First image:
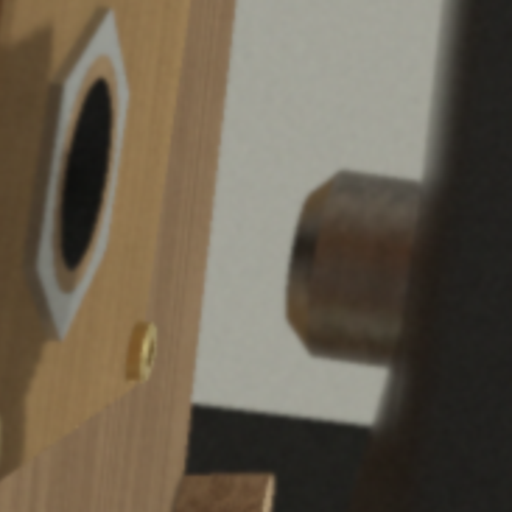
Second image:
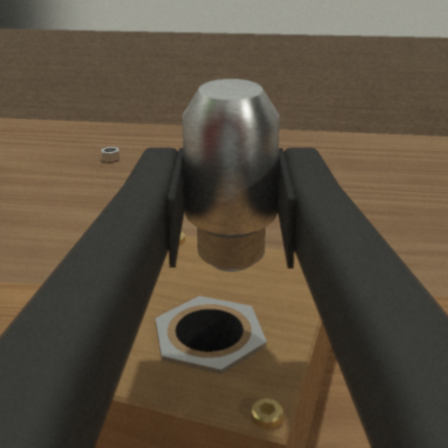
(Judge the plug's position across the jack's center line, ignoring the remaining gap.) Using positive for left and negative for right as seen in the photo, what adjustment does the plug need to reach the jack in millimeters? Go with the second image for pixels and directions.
+5.9 mm

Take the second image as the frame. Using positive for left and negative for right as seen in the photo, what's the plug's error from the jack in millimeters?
-5.9 mm

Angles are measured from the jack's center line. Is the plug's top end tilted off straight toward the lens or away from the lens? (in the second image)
Toward the lens, 4 degrees.

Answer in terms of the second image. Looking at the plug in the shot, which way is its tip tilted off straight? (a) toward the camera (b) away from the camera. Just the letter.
b
